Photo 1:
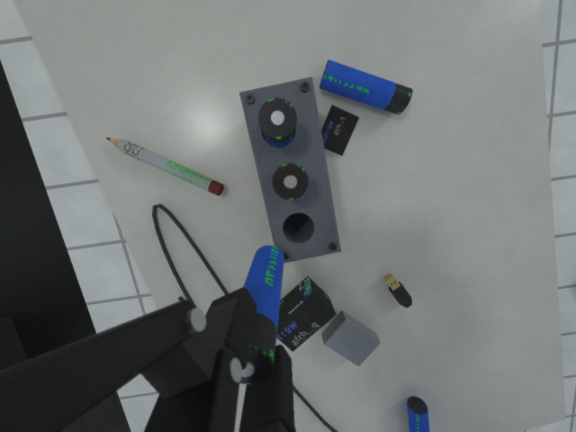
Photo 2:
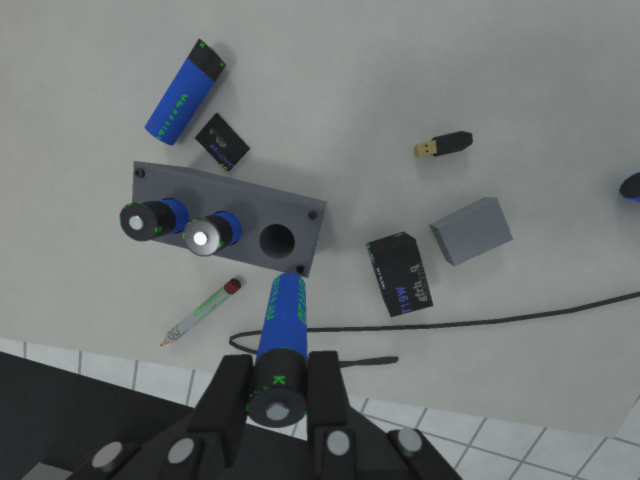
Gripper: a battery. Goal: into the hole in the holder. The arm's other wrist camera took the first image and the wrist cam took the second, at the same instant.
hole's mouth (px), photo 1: [298, 228]
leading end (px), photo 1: [269, 258]
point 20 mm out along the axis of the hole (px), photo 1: [301, 237]
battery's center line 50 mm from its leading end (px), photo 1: [253, 327]
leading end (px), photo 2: [288, 286]
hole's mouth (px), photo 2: [277, 241]
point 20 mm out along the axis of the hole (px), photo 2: [267, 251]
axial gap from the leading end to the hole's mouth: 8 mm
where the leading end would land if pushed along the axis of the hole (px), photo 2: [291, 281]
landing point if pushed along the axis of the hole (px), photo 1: [270, 253]
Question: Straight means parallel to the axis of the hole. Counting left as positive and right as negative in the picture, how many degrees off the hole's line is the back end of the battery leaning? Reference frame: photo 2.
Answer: -7°
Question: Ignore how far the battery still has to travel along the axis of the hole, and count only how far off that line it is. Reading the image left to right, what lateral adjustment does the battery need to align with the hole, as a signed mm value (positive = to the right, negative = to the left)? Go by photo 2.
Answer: -7 mm
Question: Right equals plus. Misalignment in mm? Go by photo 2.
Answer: 7 mm
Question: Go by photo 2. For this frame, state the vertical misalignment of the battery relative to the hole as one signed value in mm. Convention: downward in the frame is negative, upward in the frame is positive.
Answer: -24 mm
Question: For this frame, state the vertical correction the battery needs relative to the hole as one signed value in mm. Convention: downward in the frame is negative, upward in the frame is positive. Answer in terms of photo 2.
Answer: +24 mm
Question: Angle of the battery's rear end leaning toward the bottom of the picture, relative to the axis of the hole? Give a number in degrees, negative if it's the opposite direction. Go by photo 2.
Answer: 7
